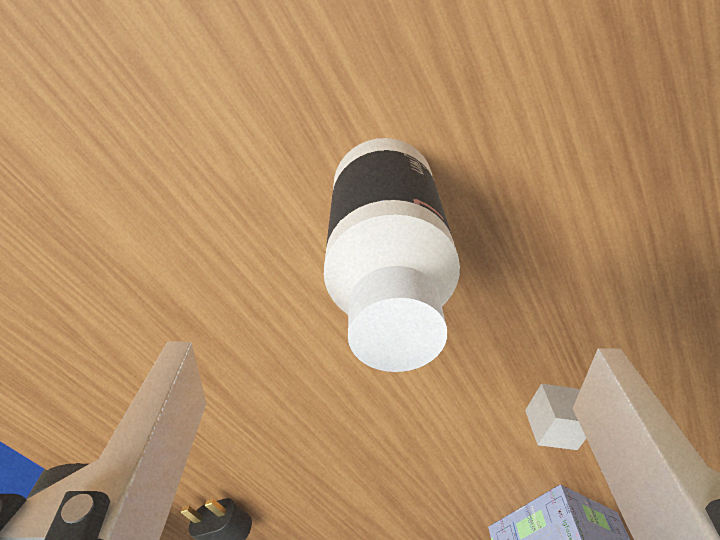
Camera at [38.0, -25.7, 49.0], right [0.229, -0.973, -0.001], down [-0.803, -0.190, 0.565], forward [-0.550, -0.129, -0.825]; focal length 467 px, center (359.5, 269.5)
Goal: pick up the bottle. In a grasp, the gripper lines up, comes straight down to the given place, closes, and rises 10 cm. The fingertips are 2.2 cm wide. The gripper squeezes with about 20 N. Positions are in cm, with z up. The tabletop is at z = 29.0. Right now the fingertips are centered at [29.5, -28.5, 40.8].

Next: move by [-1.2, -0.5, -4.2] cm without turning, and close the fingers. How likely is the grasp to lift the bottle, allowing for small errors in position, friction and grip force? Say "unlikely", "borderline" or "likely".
likely

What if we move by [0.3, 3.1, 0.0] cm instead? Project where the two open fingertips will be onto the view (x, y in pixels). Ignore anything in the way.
[68, 346] and [472, 352]

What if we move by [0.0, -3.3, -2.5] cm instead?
[332, 329] and [648, 334]

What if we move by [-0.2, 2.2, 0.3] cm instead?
[105, 374] and [504, 380]
